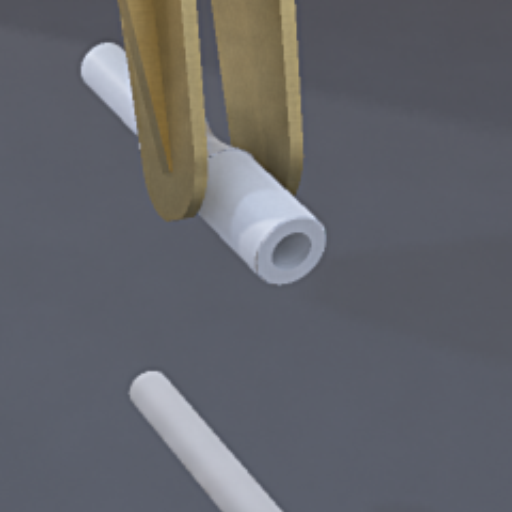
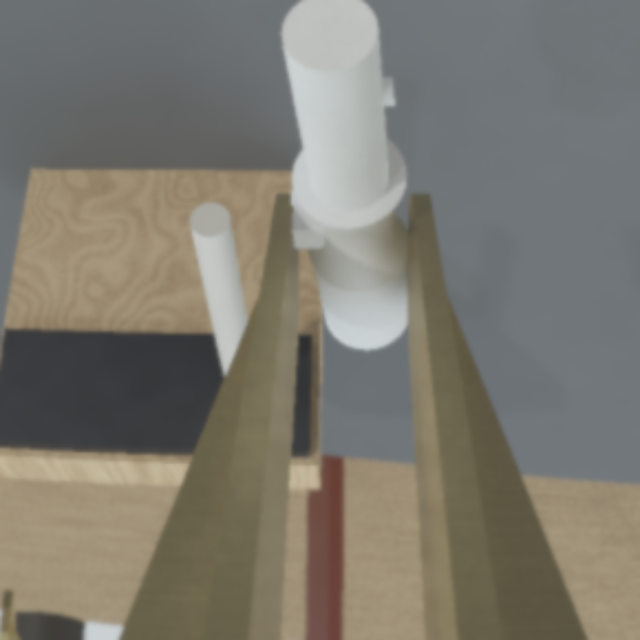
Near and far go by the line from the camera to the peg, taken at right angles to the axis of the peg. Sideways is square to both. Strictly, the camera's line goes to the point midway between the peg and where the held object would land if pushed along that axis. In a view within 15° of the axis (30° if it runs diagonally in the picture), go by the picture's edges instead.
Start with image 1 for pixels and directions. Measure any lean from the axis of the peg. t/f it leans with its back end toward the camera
true

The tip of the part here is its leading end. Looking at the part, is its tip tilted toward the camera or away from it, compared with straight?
away

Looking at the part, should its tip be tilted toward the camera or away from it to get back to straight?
toward

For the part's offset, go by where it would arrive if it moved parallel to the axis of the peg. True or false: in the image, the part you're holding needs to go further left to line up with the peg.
True

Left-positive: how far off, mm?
-31 mm
